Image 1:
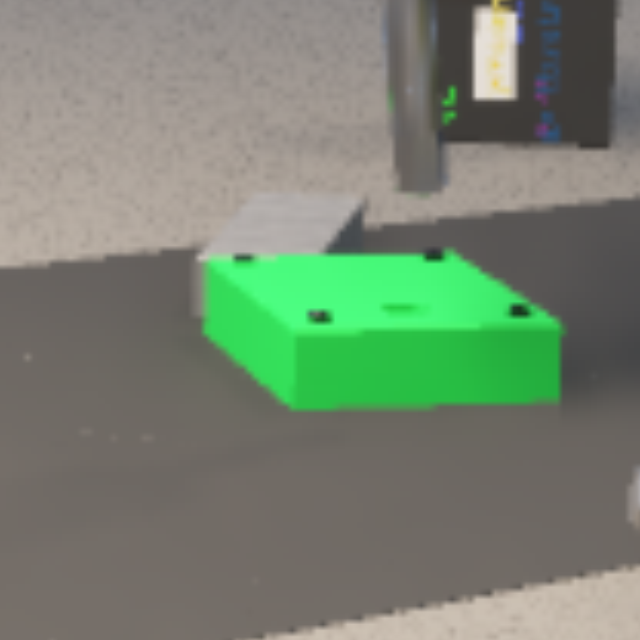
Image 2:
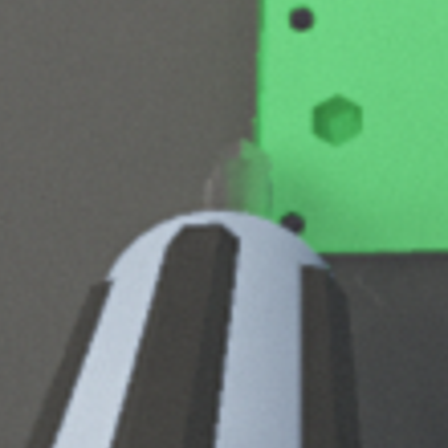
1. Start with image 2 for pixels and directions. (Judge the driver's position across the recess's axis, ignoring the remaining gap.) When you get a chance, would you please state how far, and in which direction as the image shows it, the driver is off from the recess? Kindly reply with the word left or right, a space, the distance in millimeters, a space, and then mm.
left 15 mm
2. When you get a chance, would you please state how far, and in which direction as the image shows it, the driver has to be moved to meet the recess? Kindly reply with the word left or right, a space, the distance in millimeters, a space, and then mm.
right 15 mm
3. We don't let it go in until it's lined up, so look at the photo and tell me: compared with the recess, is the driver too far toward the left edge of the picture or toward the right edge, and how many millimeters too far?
Toward the left edge, 15 mm
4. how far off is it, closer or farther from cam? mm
closer, 6 mm
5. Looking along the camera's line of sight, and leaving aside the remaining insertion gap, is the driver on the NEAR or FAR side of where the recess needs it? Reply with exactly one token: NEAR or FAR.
NEAR
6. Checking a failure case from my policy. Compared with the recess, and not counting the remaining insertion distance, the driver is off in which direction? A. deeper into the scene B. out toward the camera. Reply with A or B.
B
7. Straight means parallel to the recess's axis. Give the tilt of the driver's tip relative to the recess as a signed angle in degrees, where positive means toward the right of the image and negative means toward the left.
+3°
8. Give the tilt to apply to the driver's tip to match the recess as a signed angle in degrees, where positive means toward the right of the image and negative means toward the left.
-3°
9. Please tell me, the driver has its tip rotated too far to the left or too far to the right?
Too far to the right.
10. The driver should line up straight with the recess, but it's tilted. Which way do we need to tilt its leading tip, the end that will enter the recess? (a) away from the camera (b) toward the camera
b
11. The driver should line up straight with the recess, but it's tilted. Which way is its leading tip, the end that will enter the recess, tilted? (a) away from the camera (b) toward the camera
a
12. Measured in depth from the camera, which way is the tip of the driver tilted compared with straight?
Away from the camera
